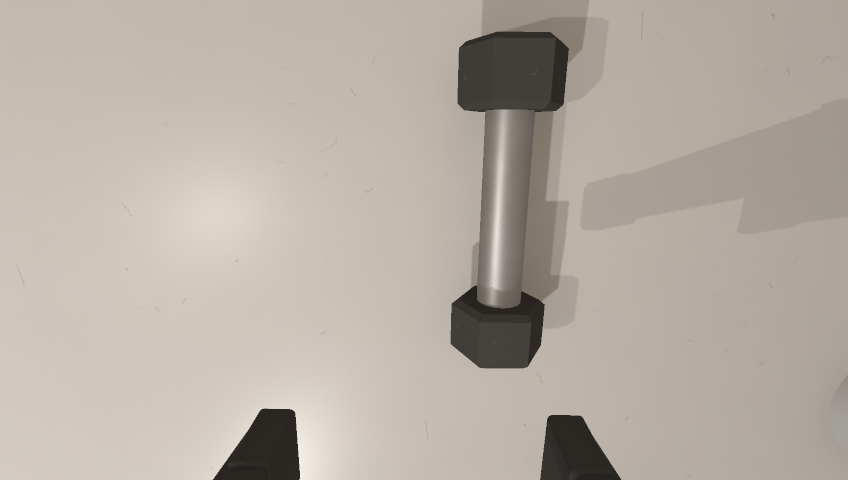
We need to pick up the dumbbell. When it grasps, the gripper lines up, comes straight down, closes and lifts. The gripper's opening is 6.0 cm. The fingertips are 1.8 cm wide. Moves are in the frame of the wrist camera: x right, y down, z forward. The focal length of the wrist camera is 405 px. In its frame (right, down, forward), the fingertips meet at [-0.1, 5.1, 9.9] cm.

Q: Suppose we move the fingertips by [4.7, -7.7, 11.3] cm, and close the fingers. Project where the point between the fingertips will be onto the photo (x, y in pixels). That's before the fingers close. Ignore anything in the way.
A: [511, 191]

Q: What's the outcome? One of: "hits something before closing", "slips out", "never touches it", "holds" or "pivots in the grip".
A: holds

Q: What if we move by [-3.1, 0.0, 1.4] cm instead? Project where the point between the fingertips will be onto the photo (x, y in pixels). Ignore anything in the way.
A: [311, 421]
